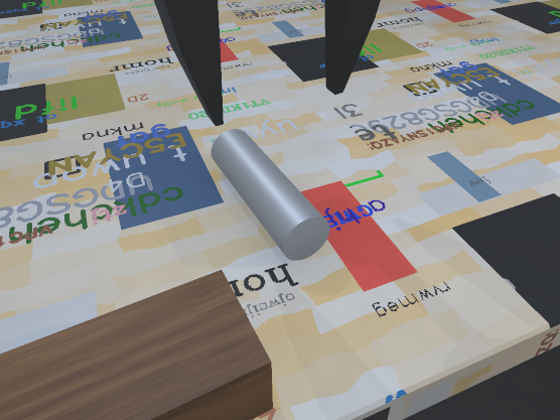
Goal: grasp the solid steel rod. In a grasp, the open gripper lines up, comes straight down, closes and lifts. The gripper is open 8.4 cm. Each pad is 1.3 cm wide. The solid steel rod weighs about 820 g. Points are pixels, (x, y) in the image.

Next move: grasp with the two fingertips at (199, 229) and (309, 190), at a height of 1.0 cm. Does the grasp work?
Yes.
